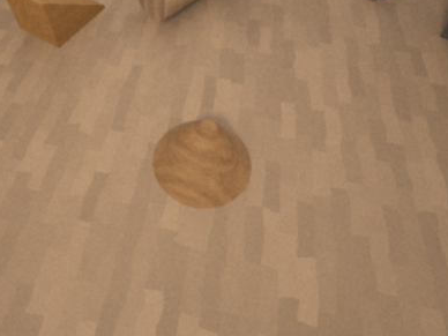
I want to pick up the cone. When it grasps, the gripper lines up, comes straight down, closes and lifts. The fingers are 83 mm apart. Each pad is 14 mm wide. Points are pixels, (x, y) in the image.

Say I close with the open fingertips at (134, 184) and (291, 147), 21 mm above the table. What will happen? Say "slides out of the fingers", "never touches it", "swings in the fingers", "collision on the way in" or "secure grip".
slides out of the fingers
